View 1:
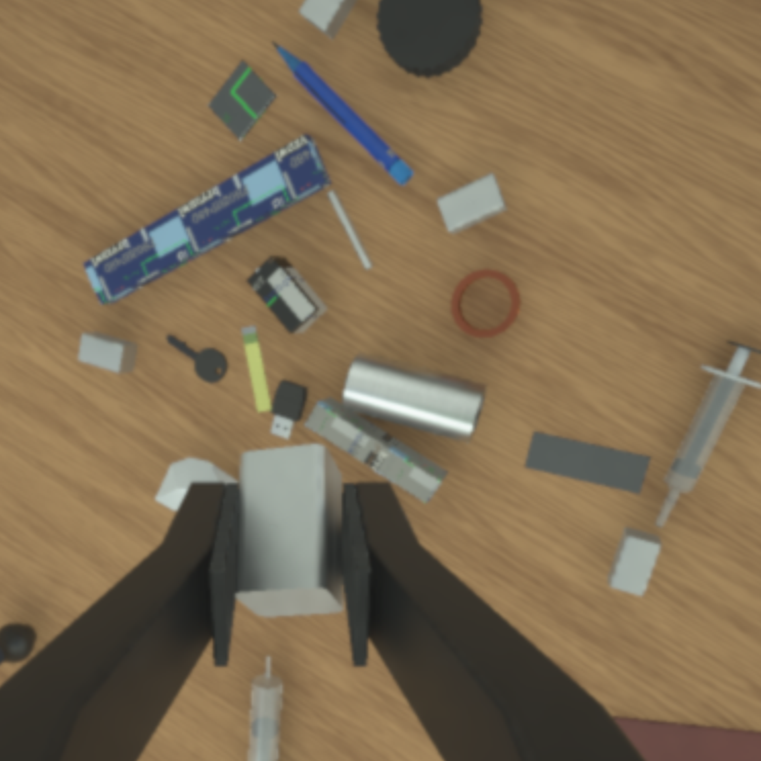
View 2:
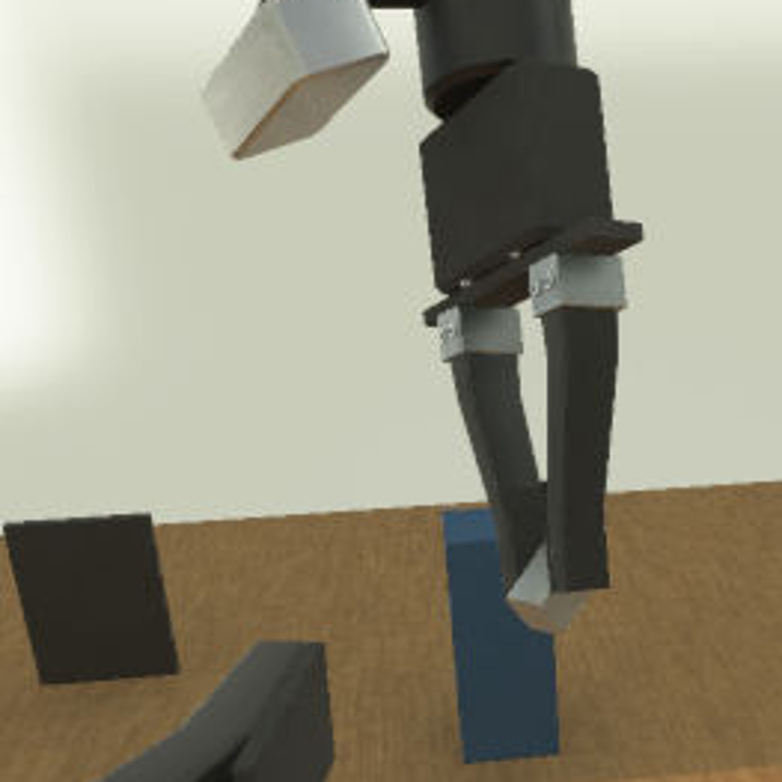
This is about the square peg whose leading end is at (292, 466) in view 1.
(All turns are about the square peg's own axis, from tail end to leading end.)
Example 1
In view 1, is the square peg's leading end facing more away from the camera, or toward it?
Away
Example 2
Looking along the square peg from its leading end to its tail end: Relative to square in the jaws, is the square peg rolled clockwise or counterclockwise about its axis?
Clockwise
